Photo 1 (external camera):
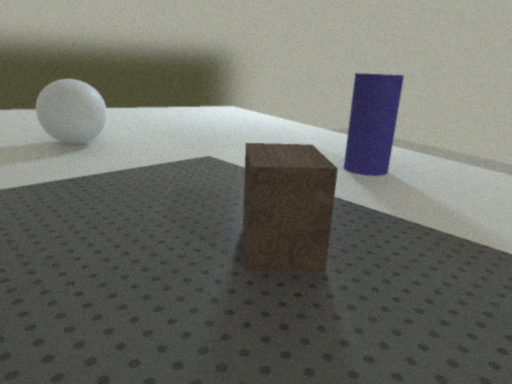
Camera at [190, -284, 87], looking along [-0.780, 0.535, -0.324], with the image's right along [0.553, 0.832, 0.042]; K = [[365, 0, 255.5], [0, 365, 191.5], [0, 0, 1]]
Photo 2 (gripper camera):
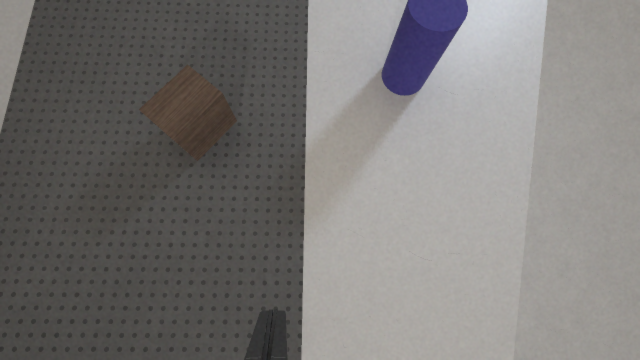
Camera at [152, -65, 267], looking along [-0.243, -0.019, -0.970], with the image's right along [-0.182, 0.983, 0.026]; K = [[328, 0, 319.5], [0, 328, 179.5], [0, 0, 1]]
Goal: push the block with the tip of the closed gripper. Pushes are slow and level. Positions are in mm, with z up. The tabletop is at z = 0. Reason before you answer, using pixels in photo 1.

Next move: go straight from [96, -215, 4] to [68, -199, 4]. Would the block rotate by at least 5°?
Center of mass: [282, 202]
Path: [262, 300] to [256, 257]
Looking along the push, its line passes 14 mm left of the center of mass.
Pushing on the left turns it clockwise.
Answer: Yes
